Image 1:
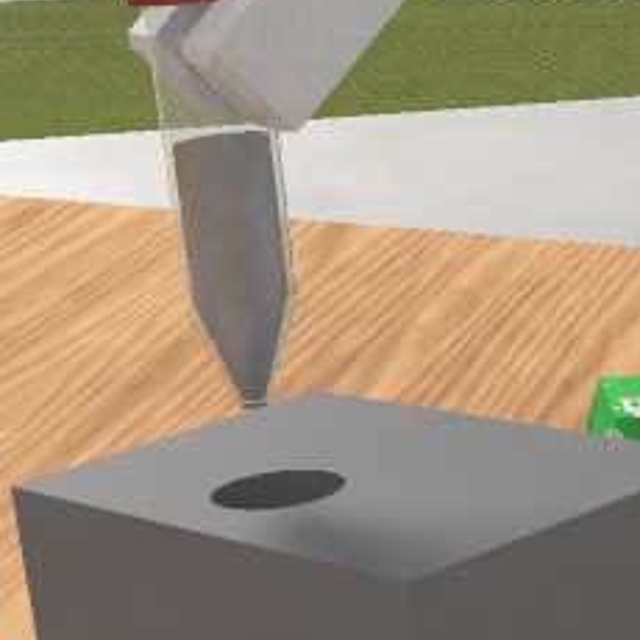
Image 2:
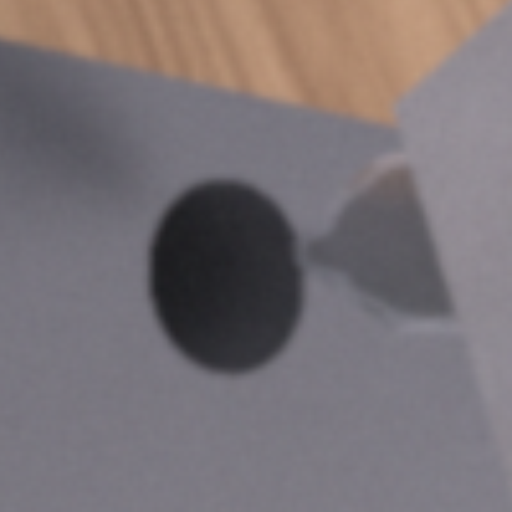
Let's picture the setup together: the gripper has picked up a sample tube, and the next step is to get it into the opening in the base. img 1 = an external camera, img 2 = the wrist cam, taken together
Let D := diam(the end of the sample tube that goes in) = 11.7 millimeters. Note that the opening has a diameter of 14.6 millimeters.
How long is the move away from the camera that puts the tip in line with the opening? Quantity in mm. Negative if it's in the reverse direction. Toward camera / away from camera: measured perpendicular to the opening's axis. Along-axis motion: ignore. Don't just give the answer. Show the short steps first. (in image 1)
Image 1: tip at (254, 405), opening at (277, 489)
Image 2: tip at (310, 250), opening at (228, 275)
Let g be the gap along the axis, d the offset away from image 1's camera, and s the offset to the right in image 1
s ≈ -1.3 mm
In image 1 it looks 9.0 mm out along the axis: 0.96 g + 0.27 d = 9.0
In image 2 it looks -1.3 mm across the axis (down is positive): 0.76 d + 0.65 s = -1.3
Solving: g = 9.5 mm, d = -0.6 mm
Final answer: 0.6
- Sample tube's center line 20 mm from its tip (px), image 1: (230, 212)
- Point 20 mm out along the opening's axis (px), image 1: (254, 302)
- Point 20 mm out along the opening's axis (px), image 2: (403, 261)
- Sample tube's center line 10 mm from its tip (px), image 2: (402, 241)
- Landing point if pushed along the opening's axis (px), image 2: (232, 257)
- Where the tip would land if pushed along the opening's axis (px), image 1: (265, 492)
